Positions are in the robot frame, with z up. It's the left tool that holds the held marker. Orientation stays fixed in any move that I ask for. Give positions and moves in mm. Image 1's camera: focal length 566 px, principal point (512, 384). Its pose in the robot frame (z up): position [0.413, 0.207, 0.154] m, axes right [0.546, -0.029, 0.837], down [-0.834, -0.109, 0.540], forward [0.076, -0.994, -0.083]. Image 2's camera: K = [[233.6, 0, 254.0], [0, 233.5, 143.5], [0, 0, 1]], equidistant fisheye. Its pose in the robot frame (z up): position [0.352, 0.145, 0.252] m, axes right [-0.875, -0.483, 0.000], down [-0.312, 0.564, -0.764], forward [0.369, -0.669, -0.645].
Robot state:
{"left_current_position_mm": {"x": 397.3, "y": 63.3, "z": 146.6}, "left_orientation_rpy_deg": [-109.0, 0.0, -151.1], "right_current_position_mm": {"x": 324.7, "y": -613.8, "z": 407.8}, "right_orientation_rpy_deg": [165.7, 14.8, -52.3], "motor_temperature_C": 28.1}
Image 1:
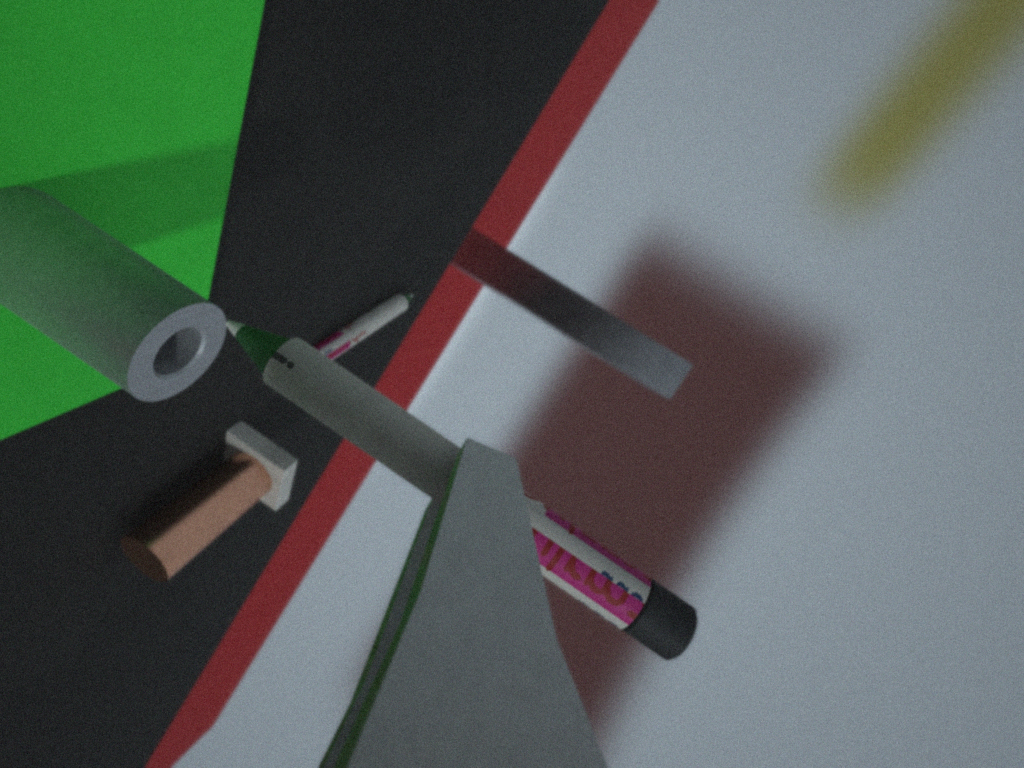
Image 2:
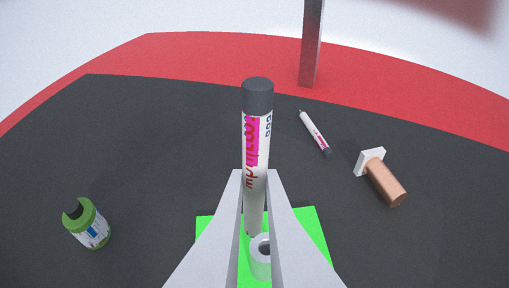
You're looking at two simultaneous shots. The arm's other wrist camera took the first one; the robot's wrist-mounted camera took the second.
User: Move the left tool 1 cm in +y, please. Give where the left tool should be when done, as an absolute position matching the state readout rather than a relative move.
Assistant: {"x": 397.3, "y": 73.3, "z": 146.6}
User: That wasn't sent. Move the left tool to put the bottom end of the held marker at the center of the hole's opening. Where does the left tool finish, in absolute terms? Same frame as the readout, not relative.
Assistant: {"x": 384.1, "y": 62.0, "z": 140.2}
